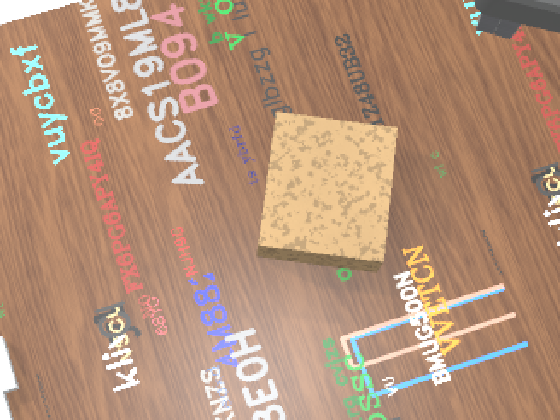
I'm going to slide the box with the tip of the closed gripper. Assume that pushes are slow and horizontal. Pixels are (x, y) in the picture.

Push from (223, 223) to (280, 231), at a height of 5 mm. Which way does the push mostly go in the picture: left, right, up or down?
right

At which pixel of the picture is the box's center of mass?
(326, 192)

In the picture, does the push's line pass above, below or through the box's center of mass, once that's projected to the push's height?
Below it

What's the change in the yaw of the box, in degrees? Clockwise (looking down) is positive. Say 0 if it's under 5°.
-13
